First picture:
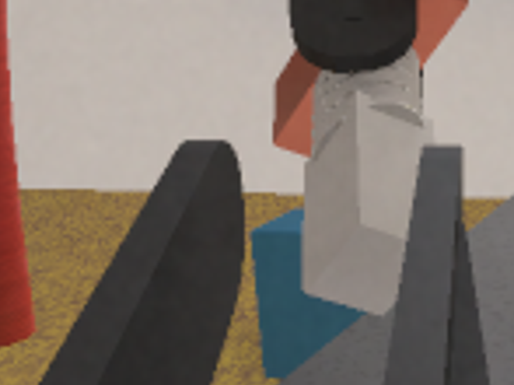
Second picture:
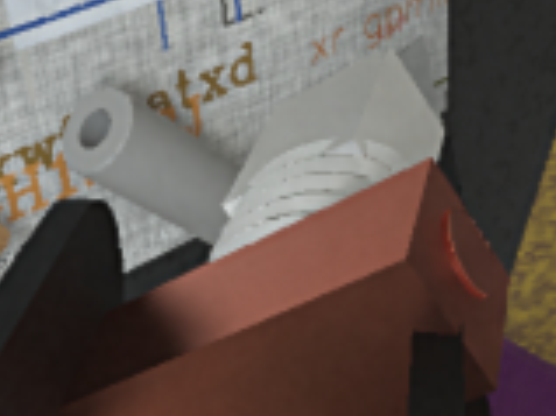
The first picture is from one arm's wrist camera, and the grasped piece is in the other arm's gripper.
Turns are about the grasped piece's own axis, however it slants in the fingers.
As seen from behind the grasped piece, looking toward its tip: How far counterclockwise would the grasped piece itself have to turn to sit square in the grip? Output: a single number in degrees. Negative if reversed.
-32
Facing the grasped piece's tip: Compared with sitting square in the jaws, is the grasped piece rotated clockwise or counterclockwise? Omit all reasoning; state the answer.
clockwise
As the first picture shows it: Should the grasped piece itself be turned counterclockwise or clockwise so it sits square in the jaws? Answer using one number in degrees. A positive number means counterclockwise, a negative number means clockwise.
32
